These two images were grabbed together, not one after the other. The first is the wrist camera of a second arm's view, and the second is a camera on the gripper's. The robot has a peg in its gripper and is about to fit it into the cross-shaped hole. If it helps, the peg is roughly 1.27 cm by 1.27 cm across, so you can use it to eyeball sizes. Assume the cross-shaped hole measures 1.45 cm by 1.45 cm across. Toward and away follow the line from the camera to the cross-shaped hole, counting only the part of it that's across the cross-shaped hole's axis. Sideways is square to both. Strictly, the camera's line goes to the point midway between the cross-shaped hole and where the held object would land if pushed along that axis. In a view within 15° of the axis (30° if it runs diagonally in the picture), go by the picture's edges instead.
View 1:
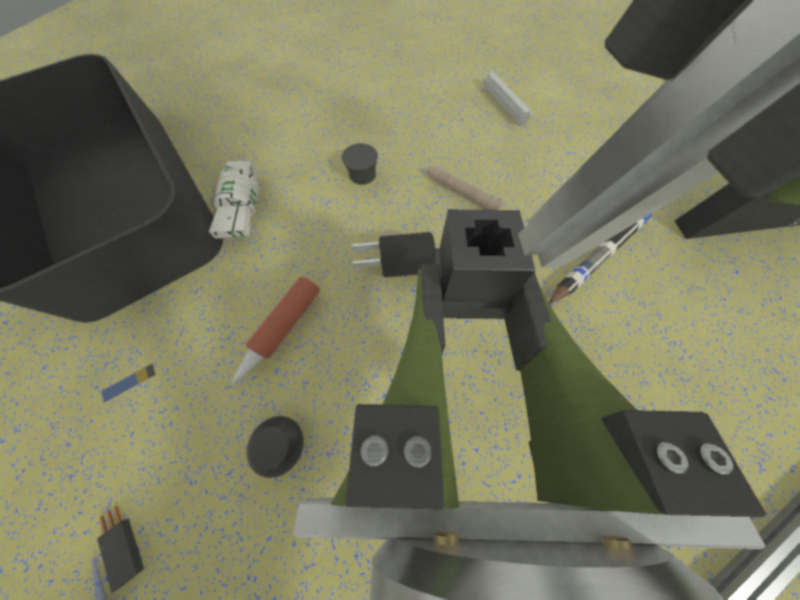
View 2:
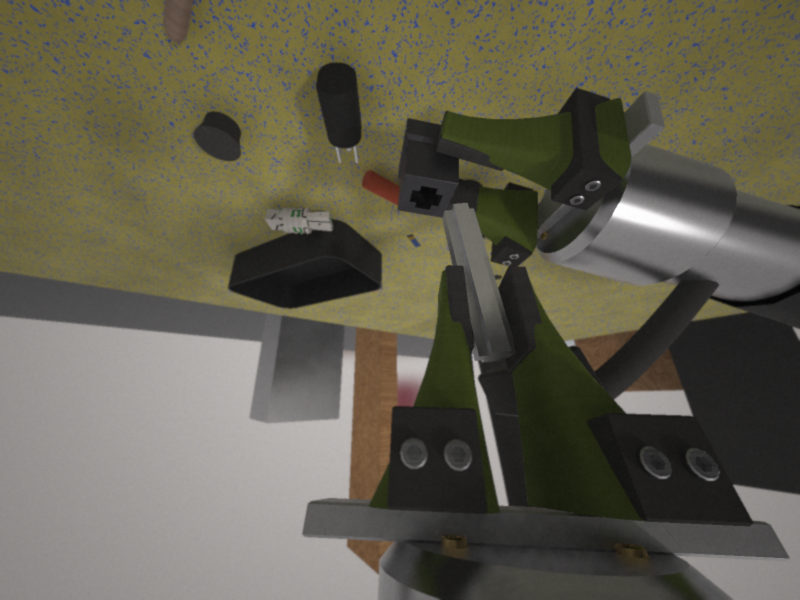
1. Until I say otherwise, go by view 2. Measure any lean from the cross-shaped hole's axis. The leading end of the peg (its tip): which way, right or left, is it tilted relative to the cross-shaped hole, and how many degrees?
Left, 11°
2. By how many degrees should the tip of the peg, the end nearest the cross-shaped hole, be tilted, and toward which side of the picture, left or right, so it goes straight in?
11° to the right
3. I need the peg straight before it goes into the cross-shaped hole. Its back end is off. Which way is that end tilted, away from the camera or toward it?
Toward the camera.
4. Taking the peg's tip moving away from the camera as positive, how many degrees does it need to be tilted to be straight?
-4°
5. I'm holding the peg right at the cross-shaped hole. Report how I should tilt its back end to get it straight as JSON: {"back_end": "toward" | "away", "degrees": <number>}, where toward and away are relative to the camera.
{"back_end": "away", "degrees": 4}
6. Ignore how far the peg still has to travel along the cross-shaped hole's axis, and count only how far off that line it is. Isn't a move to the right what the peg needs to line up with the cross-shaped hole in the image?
No
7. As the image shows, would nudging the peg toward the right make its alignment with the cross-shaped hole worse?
Yes
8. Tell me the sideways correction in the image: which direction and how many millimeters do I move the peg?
Left, 14.5 mm
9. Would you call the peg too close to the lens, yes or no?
Yes
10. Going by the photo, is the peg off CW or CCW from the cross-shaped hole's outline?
It's off 9° CCW.
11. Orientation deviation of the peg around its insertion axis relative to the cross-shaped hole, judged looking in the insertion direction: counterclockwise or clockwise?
counterclockwise
